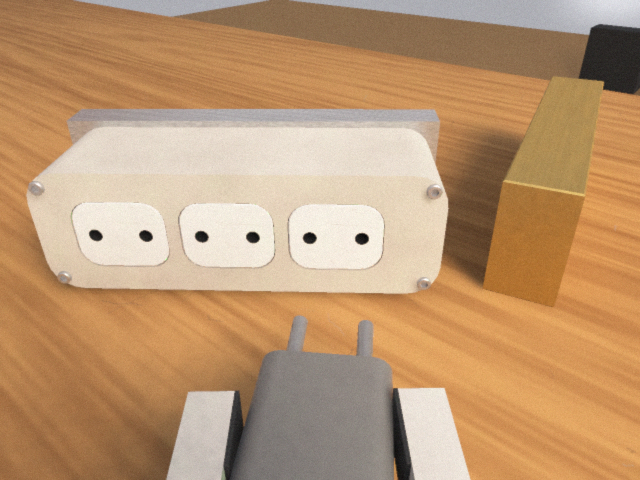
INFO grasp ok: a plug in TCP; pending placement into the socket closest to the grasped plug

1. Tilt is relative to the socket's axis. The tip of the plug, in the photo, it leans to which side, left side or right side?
right
